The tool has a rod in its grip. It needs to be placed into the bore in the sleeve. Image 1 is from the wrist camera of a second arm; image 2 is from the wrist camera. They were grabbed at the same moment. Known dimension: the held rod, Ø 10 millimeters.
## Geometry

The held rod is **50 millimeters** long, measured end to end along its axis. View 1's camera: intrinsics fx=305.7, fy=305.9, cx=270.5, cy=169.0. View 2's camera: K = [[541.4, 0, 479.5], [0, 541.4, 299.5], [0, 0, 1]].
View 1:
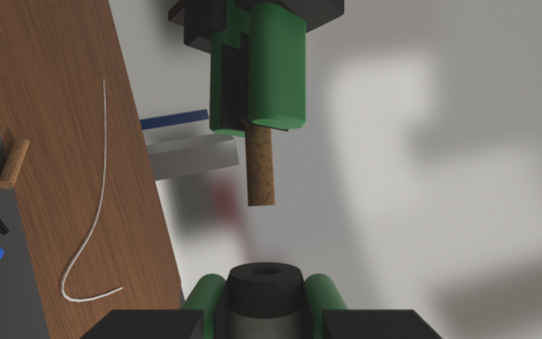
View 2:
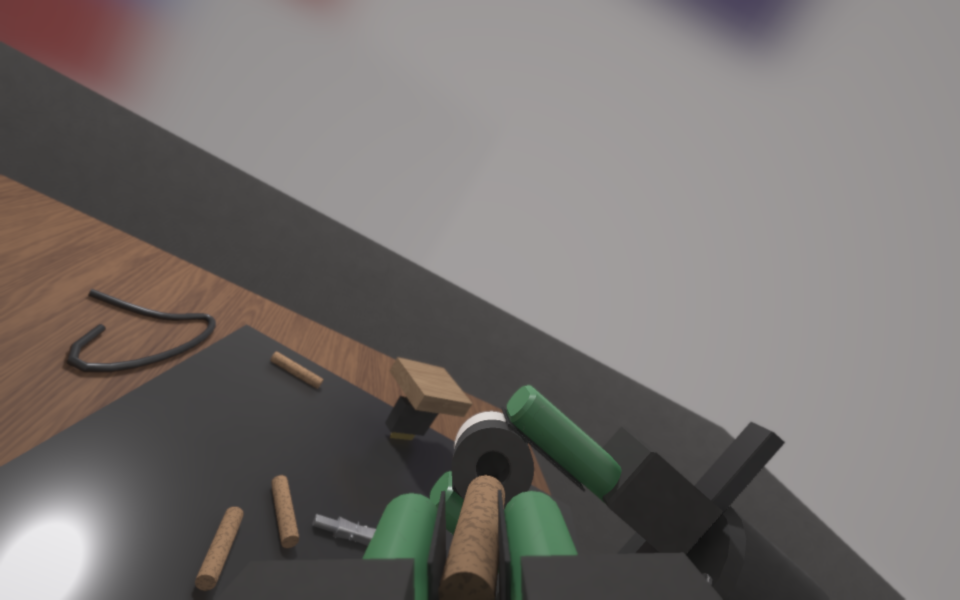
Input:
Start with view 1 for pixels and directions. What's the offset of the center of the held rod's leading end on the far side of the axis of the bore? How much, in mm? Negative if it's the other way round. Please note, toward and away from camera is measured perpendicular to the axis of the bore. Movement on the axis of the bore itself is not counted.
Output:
2.1
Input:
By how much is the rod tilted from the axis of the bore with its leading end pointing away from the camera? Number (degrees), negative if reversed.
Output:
-4
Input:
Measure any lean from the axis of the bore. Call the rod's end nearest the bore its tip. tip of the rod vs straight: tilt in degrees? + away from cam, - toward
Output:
-4°
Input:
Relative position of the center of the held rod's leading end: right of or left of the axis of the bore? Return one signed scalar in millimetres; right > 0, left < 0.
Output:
-1.4
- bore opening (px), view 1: (265,270)
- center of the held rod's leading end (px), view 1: (261,205)
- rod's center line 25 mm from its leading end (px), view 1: (258,138)
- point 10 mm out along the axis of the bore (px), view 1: (265,241)
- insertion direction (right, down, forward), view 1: [0.00, 1.00, -0.06]
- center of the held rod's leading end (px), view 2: (485,494)
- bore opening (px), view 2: (492,469)
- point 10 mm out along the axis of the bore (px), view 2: (493,479)
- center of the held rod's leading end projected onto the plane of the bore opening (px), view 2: (484,468)
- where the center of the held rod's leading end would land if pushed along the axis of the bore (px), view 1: (261,269)
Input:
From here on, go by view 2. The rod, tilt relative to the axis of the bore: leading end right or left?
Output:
right
